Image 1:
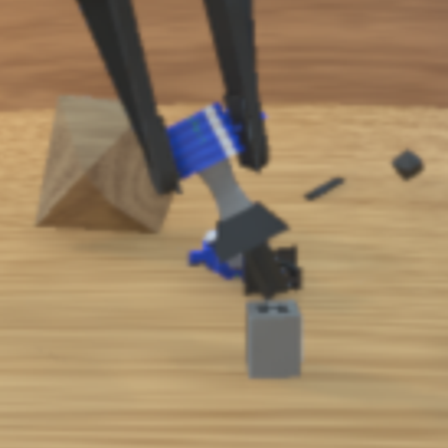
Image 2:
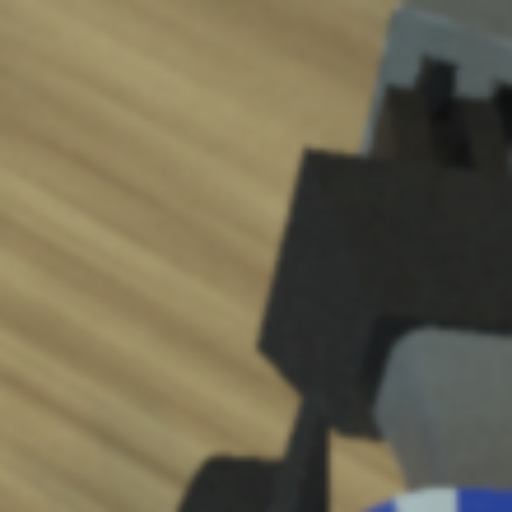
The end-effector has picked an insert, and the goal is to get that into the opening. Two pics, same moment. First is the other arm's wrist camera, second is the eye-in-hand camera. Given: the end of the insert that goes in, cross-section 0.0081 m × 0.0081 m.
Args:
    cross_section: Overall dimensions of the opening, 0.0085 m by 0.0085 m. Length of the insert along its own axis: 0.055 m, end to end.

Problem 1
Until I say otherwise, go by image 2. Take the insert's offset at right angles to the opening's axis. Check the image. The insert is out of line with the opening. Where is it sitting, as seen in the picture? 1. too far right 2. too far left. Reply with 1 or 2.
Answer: 2
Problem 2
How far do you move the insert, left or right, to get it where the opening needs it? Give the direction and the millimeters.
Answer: 1.4 mm right
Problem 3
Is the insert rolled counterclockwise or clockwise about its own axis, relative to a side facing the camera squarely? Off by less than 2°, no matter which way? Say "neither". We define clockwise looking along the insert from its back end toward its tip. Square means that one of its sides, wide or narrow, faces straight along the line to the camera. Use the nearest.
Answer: Clockwise
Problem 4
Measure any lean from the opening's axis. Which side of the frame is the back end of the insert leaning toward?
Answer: Right
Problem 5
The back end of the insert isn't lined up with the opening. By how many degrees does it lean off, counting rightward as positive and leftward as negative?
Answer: +23°
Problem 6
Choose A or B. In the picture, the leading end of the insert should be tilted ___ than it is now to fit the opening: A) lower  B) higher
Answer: A
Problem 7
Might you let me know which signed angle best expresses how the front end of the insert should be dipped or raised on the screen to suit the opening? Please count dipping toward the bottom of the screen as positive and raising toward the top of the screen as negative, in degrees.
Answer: +13°
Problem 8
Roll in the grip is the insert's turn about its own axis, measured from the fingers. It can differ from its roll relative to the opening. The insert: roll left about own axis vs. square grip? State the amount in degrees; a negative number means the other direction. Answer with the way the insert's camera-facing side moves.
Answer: -14
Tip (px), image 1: (278, 293)
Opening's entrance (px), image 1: (273, 308)
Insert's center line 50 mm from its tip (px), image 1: (197, 134)
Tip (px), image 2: (427, 135)
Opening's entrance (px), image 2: (461, 122)
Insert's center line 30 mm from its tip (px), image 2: (480, 448)
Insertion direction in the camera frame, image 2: [0.31, -0.29, 0.90]
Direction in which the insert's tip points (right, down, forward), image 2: [-0.09, -0.52, 0.85]
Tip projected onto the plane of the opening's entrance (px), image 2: (444, 115)
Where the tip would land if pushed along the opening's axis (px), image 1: (278, 308)
